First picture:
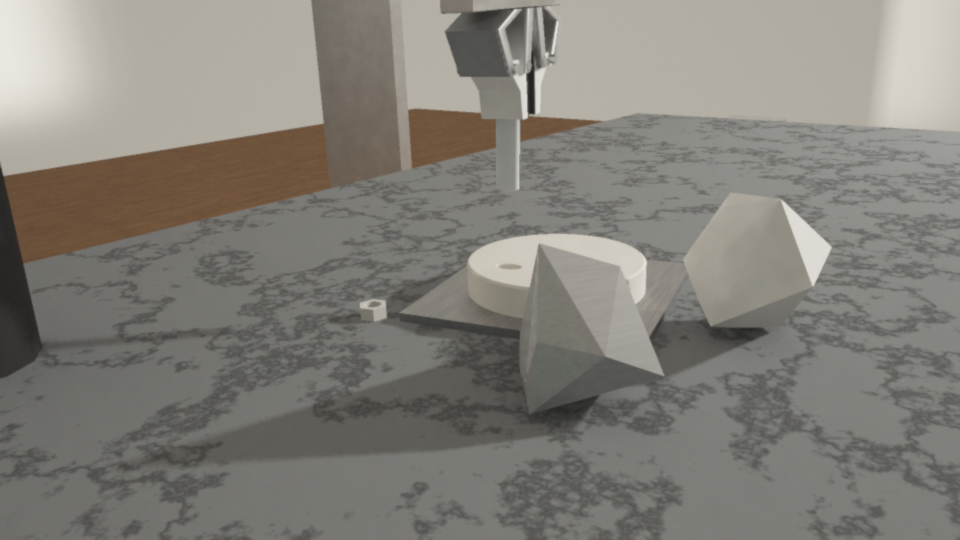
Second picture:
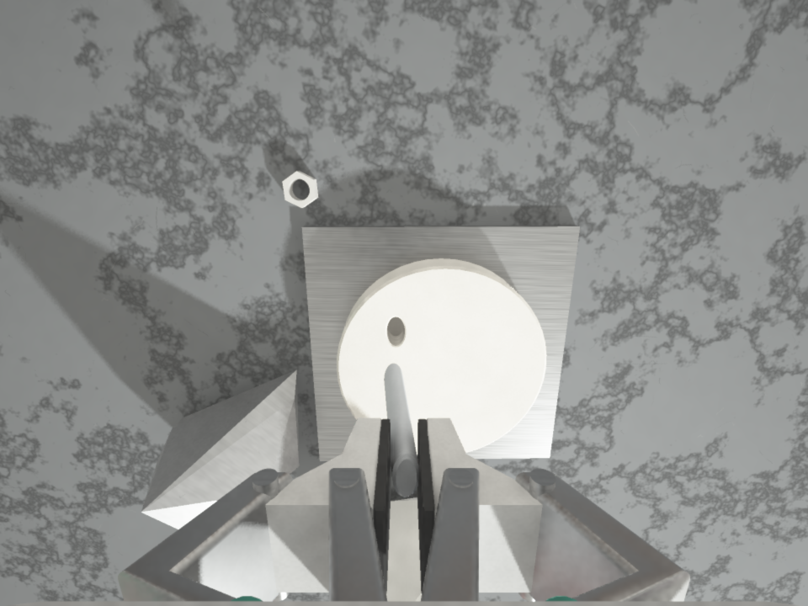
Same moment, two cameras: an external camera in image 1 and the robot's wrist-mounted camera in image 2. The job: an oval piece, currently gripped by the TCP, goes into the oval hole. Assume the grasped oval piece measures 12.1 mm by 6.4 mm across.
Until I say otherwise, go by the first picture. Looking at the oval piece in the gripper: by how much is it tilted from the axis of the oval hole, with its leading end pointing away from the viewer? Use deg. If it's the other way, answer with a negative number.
-3
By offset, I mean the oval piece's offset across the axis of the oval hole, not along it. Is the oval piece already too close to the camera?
Yes
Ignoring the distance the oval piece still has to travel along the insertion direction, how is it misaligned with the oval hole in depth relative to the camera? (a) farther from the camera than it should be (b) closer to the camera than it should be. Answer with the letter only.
b
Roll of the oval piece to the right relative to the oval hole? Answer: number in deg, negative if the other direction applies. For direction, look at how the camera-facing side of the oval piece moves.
0
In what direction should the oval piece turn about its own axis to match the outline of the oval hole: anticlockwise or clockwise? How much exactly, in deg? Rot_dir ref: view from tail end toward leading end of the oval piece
0°
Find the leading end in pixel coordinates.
(507, 190)
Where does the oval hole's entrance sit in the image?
(508, 266)
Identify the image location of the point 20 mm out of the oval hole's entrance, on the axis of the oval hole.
(507, 228)
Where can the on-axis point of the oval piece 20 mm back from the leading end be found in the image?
(507, 149)
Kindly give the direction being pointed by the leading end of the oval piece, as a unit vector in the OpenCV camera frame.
[0.00, 0.96, 0.27]
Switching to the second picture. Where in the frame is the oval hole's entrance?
(395, 331)
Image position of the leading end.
(393, 378)
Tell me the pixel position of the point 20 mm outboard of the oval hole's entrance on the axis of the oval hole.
(395, 351)
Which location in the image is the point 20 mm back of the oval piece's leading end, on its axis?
(397, 412)
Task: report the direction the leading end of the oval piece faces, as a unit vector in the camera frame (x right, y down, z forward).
[-0.09, -0.31, 0.95]
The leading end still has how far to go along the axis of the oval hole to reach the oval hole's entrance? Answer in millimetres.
40.3 mm
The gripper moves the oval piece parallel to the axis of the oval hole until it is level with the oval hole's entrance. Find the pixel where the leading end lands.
(393, 333)
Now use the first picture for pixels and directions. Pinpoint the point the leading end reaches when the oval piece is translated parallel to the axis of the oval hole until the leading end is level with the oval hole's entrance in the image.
(509, 267)
